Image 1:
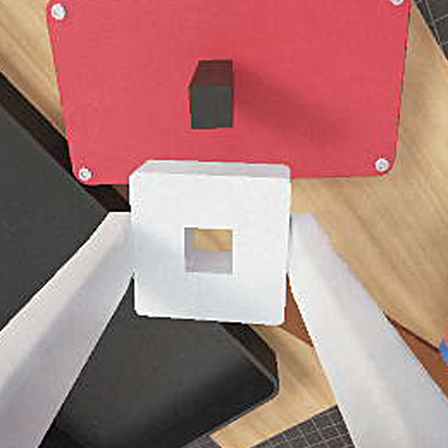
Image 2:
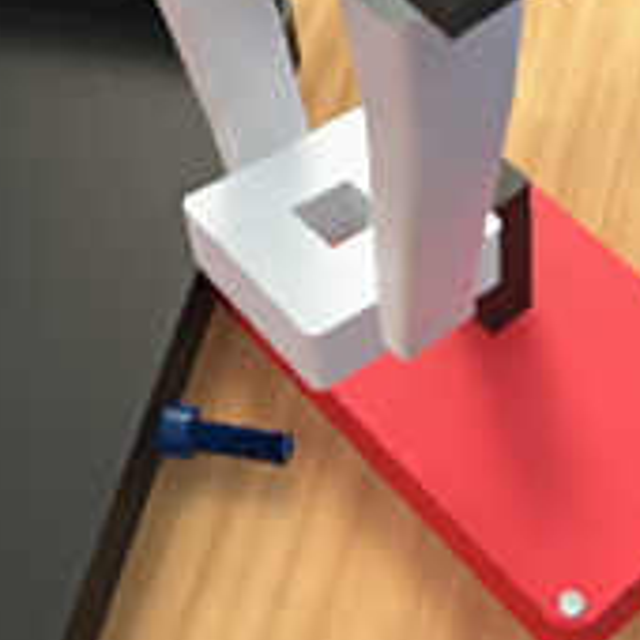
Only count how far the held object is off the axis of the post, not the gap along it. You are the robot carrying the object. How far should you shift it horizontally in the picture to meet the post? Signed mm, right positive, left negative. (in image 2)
+31.0 mm
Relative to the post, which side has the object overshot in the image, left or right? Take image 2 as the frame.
Left
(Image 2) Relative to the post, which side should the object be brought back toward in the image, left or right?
Right
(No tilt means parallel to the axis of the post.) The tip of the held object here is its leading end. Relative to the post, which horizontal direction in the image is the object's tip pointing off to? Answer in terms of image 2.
Left
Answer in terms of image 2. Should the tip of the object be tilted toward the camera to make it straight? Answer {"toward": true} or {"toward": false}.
{"toward": false}
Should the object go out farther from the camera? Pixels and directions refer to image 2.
Yes
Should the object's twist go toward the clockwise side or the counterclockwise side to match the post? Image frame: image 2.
counterclockwise
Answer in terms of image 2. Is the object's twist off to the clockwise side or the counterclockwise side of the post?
clockwise
